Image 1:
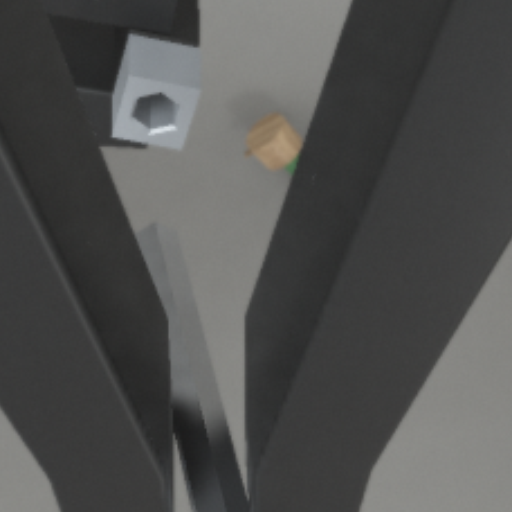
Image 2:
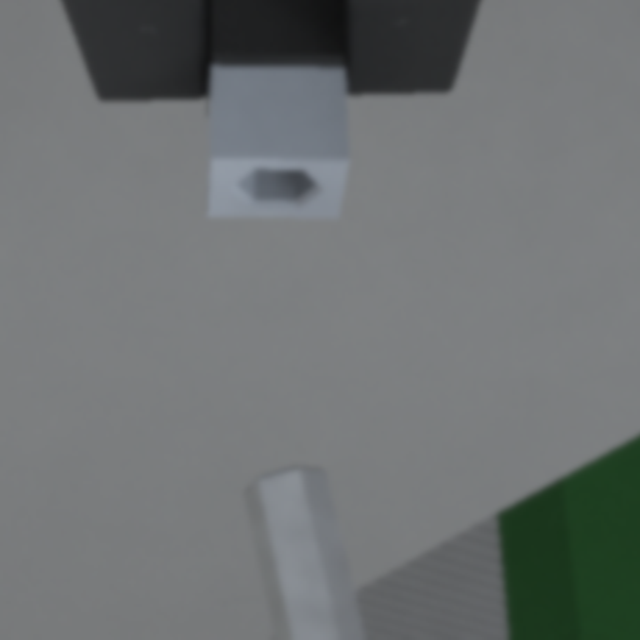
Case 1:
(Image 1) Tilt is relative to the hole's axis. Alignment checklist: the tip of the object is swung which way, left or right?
left
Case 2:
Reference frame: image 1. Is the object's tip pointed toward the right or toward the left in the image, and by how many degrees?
Toward the left, 8°
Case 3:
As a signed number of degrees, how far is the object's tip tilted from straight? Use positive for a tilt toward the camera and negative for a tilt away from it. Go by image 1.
-11°
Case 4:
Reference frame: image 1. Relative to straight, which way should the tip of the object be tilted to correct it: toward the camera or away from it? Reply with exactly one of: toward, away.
toward
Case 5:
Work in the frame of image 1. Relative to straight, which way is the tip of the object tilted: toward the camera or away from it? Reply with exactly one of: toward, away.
away
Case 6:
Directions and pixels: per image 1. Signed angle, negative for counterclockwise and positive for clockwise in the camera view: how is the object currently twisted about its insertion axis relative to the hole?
-14°
